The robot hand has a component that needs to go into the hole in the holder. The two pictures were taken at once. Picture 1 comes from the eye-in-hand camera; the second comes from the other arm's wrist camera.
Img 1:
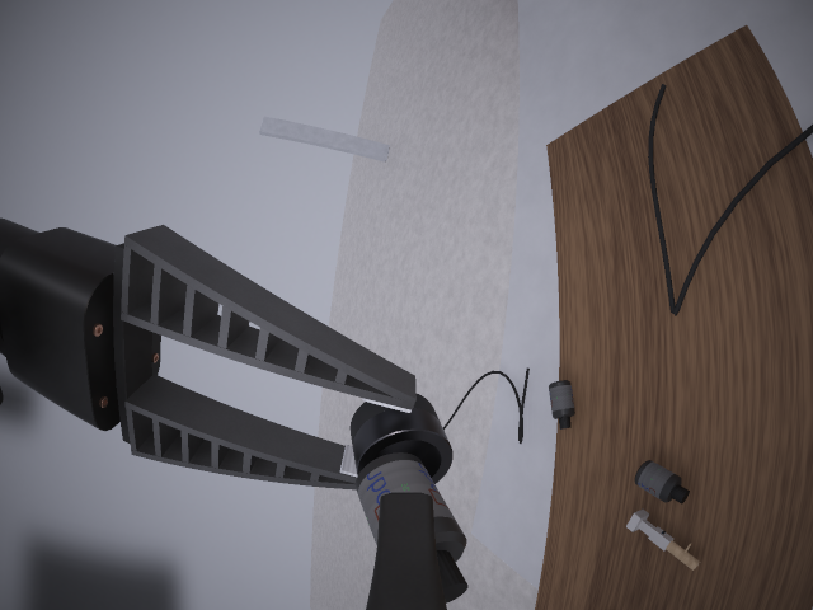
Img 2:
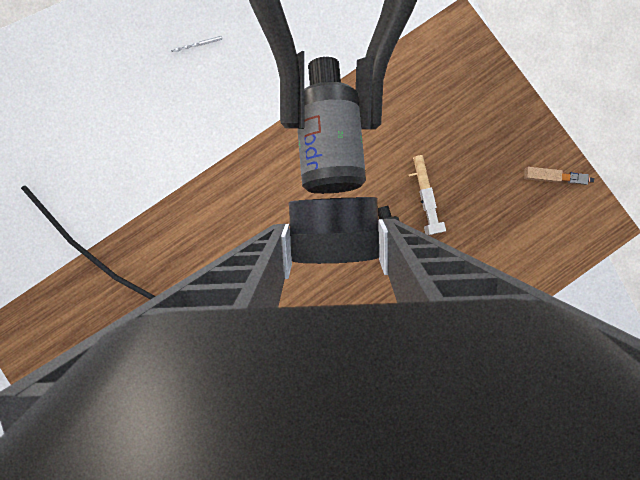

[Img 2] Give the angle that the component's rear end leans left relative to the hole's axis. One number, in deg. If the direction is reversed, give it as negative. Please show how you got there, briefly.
Leading end at (334,188)
50 mm back along its center line: (323,65)
If it were straight, that would be at (328,57)
The difference has a component of 5.5 px left
At about 2.56 px/mm, that's 5.5 / 2.56 = 2.1 mm
Its rear end leans asin(2.1 / 50) = 2° that way, so its leading end points right
So: 2
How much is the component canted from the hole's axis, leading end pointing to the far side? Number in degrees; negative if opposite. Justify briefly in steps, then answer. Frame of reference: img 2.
Leading end at (334,188)
50 mm back along its center line: (323,65)
If it were straight, that would be at (328,57)
The difference has a component of 5.6 px to the far side
At about 0.89 px/mm, that's 5.6 / 0.89 = 6.3 mm
Its rear end leans asin(6.3 / 50) = 7° that way, so its leading end points to the near side
So: -7
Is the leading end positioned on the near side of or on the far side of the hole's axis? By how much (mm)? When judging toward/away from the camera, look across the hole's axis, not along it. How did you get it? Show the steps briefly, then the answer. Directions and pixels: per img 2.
Img 2: leading end at (334,188), hole at (332,199)
Img 1: leading end at (388,474), hole at (406,466)
Let g be the gap along the axis, d the offset away from img 2's camera, and s the offset to the right in img 2
s ≈ 0.9 mm
In img 2 it looks 4.3 mm out along the axis: 1.0 g - 0.03 d = 4.3
In img 1 it looks -6.8 mm across the axis (right is positive): 0.87 d - 0.49 s = -6.8
Solving: g = 4.1 mm, d = -7.3 mm
So: near side, 7.3 mm
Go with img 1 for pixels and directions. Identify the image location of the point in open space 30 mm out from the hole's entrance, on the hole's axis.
(426,532)
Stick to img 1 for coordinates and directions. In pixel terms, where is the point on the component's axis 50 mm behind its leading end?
(446,594)
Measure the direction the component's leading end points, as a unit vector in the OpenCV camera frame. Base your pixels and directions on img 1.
[-0.34, -0.36, 0.87]
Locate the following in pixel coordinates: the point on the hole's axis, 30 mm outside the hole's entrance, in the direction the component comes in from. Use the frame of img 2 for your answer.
(329,125)
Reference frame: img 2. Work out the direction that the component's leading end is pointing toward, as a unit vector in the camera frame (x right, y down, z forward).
[0.08, 0.99, -0.08]
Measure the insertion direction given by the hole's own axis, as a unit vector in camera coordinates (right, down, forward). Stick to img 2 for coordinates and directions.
[0.05, 1.00, 0.05]
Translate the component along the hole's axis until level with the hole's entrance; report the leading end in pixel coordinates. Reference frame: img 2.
(334,198)
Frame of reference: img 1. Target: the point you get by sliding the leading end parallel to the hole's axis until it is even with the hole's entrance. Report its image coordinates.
(386,466)
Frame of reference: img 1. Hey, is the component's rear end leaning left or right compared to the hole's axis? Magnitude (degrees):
right, 8 degrees
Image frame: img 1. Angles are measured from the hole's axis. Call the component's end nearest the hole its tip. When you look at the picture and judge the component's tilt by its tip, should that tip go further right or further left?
The tip should go further right.
